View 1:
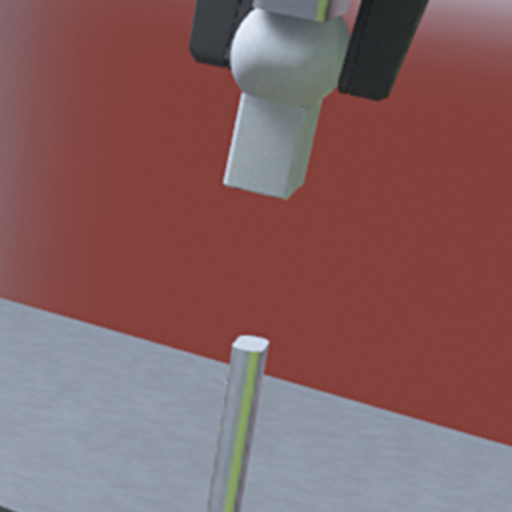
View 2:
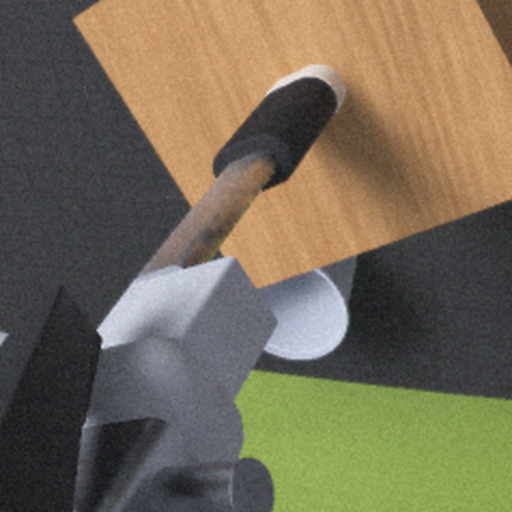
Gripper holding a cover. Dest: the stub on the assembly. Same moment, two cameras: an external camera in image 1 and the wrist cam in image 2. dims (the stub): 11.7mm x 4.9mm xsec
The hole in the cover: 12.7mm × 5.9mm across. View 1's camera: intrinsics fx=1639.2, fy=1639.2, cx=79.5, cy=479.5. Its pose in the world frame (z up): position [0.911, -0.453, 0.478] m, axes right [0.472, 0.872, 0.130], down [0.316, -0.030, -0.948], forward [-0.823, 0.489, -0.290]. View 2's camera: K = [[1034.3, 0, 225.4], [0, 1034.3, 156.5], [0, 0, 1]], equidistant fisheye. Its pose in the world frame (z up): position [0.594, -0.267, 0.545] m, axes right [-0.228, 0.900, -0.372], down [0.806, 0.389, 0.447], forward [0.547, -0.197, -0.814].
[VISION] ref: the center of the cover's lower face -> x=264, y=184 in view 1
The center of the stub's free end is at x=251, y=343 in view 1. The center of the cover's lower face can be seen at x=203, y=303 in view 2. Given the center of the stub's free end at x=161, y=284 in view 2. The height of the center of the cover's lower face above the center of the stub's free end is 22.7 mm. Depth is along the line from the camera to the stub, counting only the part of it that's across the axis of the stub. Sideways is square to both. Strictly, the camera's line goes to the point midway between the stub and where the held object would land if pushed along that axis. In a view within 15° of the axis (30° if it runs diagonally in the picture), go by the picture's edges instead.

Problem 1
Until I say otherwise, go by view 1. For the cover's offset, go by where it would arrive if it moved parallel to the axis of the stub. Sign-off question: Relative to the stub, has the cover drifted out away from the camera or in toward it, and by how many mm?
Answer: Out away from the camera, 24 mm
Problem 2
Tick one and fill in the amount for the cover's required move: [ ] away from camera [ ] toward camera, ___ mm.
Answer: Toward camera, 24 mm
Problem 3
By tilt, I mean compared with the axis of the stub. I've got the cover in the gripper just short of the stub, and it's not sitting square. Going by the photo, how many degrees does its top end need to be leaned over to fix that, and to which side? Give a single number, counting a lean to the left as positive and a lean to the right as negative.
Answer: 3°
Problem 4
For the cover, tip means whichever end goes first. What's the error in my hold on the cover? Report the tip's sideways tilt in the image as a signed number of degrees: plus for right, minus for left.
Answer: -3°
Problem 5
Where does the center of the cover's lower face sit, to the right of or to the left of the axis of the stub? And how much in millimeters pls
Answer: left, 2 mm
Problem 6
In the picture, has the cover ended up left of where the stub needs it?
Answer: Yes
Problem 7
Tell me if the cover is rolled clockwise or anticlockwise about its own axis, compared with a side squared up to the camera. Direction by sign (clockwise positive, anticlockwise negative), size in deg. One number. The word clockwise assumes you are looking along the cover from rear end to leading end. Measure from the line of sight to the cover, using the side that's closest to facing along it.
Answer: +8
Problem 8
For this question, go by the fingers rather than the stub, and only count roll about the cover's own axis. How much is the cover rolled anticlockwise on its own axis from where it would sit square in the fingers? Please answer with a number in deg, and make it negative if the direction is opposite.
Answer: +1
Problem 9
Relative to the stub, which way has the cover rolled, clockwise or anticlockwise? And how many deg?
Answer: clockwise, 2 degrees
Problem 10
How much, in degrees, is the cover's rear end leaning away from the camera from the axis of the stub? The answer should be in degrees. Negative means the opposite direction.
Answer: -5
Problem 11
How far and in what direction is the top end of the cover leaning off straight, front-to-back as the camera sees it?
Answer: 5° toward the camera
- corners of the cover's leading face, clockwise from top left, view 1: x=222, y=185, x=242, y=170, x=303, y=183, x=287, y=200
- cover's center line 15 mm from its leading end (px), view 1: x=283, y=96
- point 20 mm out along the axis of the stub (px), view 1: x=271, y=219
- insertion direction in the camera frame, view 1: [-0.13, 0.95, 0.29]
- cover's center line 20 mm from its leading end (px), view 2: x=130, y=411
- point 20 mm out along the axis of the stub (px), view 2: x=102, y=359
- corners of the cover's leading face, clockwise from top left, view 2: x=129, y=283, x=235, y=253, x=281, y=323, x=174, y=347
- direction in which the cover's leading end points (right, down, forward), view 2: [0.40, -0.52, 0.76]
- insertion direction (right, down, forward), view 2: [0.37, -0.45, 0.81]
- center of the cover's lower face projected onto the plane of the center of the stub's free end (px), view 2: x=264, y=214
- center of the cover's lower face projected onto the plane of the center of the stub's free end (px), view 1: x=243, y=314
